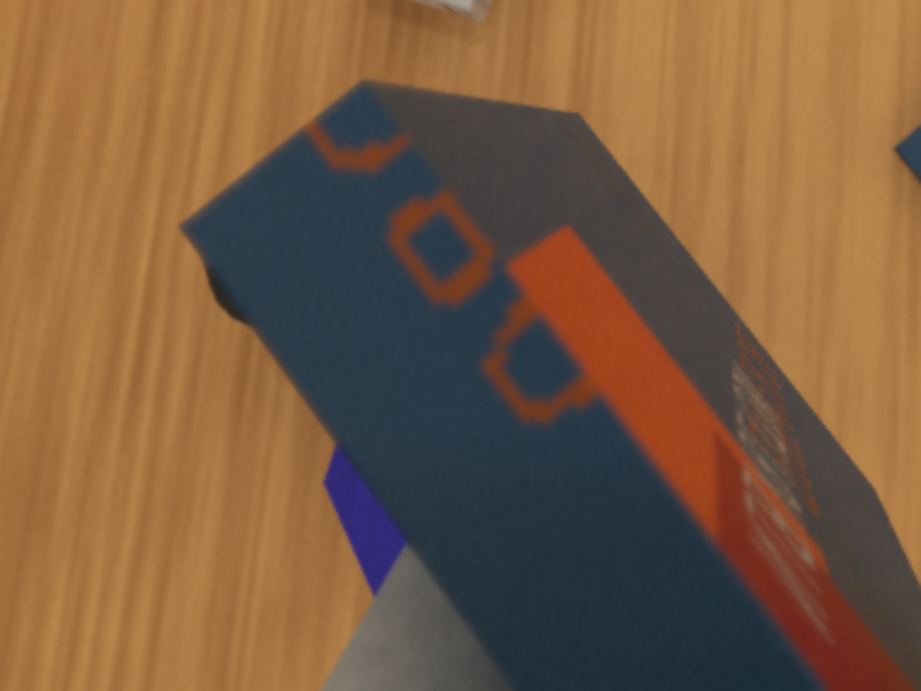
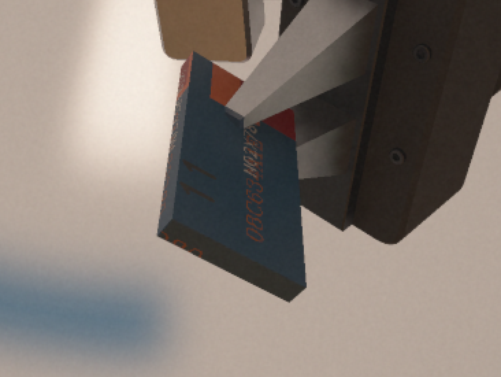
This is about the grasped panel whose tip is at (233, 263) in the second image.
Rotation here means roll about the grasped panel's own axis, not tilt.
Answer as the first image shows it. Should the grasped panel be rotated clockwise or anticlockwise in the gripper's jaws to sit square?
Clockwise
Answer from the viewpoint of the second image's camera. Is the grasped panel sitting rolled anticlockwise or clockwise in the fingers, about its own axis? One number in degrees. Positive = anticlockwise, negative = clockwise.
-31.9
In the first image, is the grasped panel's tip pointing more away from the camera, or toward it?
Away
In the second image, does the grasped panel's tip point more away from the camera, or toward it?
Toward
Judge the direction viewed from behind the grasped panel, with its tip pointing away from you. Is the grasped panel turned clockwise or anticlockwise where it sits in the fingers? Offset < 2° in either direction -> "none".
Anticlockwise
